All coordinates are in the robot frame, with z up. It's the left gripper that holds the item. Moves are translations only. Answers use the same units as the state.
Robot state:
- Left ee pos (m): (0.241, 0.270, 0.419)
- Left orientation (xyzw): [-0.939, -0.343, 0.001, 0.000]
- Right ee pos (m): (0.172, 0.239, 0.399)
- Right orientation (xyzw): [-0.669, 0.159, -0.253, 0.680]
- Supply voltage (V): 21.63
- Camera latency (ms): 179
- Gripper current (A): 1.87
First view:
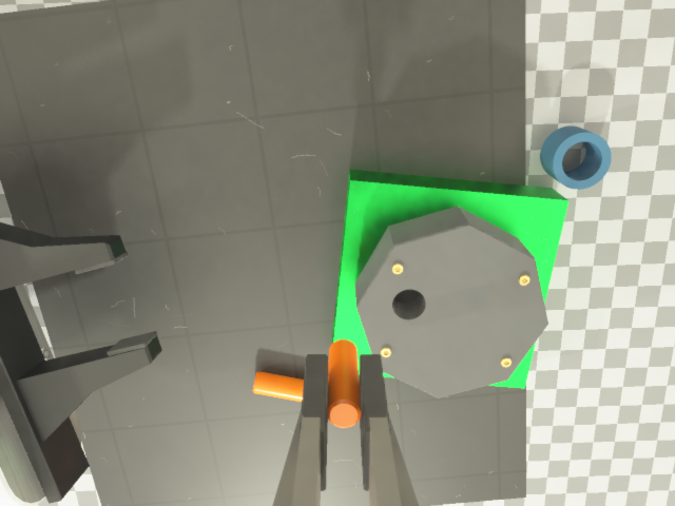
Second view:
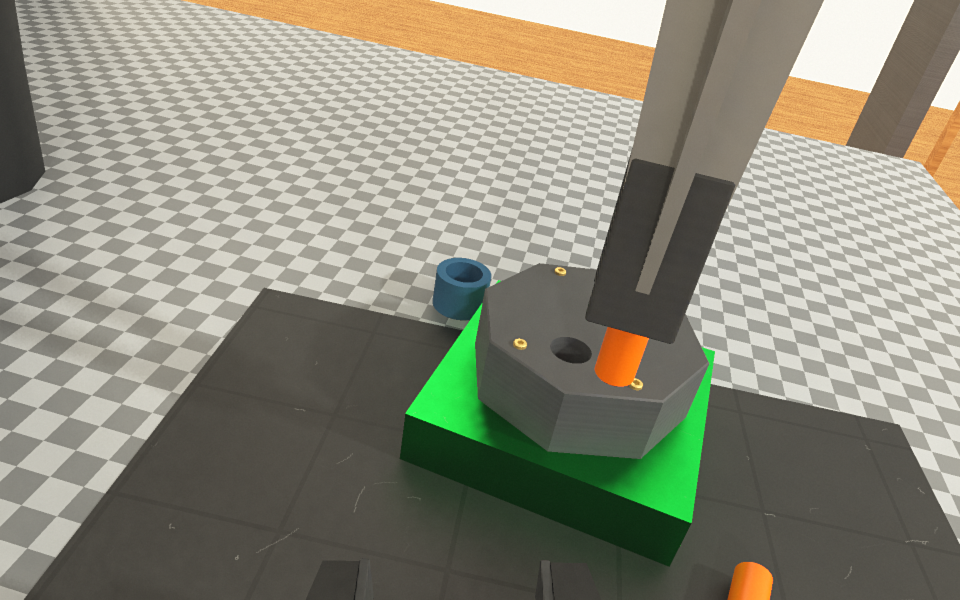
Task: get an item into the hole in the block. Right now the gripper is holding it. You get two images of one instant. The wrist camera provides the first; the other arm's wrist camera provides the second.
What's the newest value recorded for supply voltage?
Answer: 21.63 V
